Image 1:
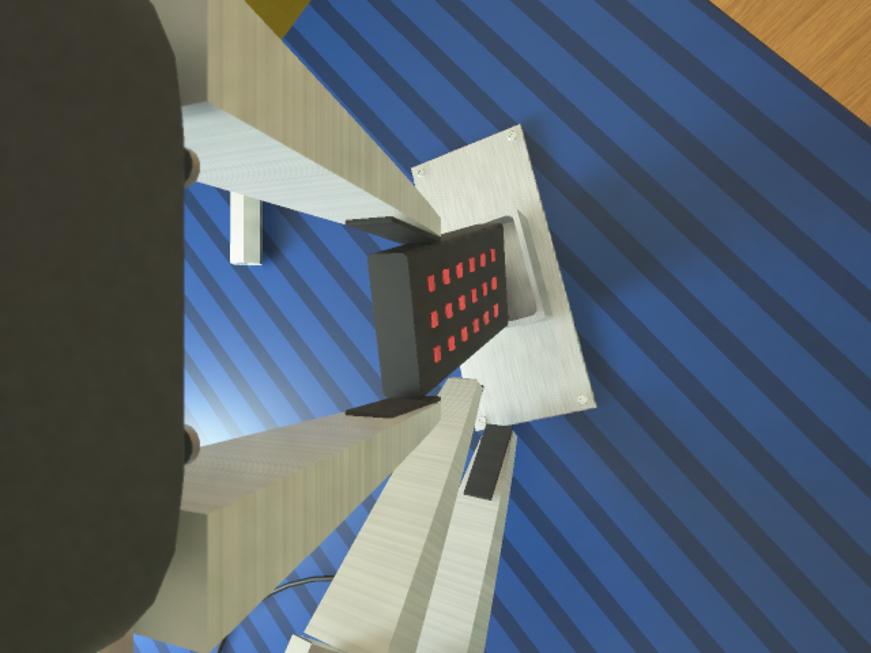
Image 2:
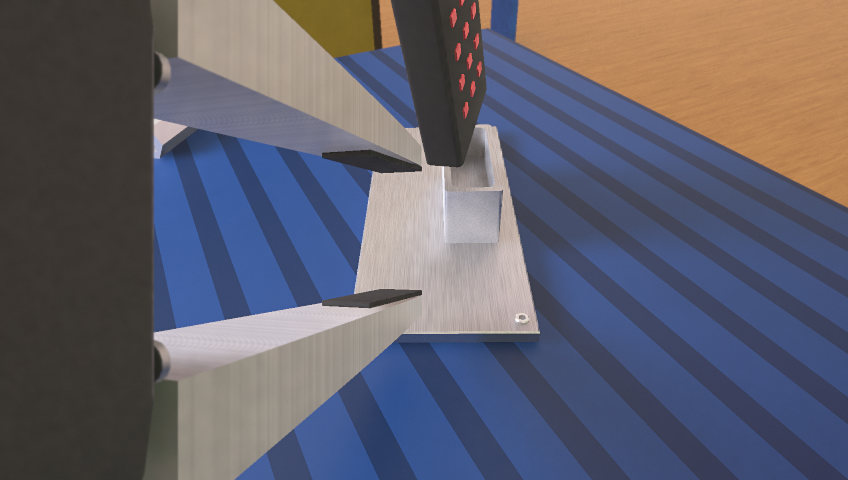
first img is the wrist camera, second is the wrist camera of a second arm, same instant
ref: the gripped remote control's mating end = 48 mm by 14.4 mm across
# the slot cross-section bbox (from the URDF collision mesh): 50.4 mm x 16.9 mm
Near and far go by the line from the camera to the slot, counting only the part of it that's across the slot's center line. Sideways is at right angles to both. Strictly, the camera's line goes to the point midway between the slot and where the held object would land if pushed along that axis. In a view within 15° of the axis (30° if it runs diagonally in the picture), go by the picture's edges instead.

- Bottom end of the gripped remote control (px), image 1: (490, 276)
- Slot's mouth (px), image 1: (508, 268)
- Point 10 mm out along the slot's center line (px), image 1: (503, 266)
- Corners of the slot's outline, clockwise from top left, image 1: (479, 224), (512, 213), (538, 313), (504, 322)
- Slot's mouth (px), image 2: (469, 154)
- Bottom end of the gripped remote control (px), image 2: (458, 123)
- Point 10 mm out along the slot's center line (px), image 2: (470, 133)
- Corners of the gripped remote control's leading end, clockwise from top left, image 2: (454, 85), (487, 86), (462, 167), (425, 165)
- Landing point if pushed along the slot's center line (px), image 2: (457, 159)
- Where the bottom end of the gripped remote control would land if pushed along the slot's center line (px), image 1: (499, 279)
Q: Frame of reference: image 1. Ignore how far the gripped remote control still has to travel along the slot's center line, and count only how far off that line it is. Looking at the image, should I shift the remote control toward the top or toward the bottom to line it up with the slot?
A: Shift it toward the top of the image.
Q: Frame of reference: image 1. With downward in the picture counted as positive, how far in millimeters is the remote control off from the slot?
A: +6.4 mm
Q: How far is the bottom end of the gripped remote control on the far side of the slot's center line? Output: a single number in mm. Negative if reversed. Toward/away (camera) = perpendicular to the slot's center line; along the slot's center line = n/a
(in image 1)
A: 2.1
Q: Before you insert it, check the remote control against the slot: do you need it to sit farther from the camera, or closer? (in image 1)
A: Closer
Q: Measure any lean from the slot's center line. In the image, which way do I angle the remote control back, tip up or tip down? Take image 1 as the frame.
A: Tip down
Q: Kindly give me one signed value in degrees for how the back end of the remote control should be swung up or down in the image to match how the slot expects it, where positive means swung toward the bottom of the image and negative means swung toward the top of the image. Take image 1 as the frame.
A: -16.0°
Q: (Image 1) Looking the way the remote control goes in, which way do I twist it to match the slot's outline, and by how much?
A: Counterclockwise, 16.1°
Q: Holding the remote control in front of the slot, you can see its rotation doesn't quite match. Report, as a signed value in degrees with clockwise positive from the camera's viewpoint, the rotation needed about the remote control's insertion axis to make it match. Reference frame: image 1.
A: -16.1 degrees
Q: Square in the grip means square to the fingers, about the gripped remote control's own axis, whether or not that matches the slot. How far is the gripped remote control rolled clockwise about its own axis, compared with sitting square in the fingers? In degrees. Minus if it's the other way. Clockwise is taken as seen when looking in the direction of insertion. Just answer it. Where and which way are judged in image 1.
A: 2.0
